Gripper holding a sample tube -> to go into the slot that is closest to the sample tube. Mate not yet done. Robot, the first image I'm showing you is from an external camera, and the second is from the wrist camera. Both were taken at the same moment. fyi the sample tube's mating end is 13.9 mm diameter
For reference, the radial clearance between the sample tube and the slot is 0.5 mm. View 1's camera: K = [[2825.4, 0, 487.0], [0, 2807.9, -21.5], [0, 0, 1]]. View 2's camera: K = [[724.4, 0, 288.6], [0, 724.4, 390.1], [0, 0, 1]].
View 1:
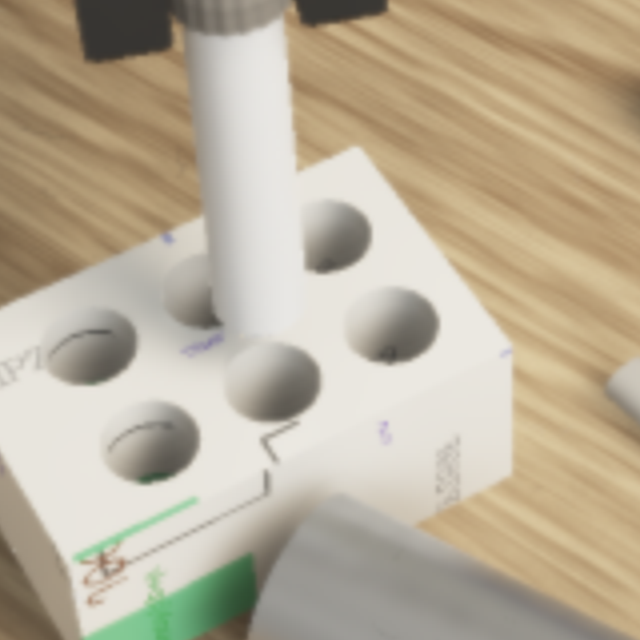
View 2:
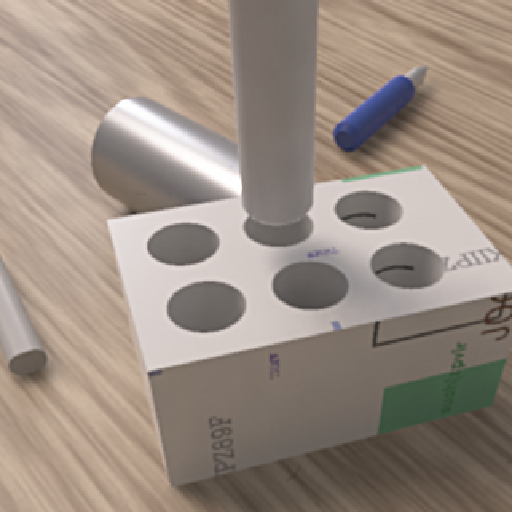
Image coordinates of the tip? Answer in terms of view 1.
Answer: [260, 306]
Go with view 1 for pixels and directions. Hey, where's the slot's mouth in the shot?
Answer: [272, 382]
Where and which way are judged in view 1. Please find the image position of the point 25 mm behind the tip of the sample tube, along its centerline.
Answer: [248, 186]
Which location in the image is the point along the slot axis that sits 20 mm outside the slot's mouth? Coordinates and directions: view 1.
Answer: [264, 301]
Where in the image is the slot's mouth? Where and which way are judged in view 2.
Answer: [278, 226]
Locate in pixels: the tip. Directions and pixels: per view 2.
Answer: [277, 204]
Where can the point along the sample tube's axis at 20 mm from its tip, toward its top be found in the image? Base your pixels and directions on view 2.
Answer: [275, 110]
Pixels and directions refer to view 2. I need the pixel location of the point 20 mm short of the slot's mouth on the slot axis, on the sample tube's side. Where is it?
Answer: [277, 137]
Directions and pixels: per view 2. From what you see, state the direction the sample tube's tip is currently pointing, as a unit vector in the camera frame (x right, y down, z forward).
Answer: [0.00, 0.60, 0.80]
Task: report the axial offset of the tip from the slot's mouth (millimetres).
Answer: 9.9
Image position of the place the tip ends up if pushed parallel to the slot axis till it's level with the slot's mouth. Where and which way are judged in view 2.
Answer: [278, 246]
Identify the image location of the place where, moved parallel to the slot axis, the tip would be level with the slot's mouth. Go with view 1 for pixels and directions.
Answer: [264, 345]
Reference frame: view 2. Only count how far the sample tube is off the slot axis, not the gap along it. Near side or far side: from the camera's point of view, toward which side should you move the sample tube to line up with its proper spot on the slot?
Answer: Far side
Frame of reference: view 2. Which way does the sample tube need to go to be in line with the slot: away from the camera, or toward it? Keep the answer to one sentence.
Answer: It needs to go away from the camera.
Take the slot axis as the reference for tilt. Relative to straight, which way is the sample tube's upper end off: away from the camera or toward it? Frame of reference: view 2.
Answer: Its upper end is off toward the camera.
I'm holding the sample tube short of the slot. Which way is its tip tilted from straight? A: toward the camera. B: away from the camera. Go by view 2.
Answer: B
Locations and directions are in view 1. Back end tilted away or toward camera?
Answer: away
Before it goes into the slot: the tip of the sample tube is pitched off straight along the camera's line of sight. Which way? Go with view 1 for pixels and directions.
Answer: Toward the lens
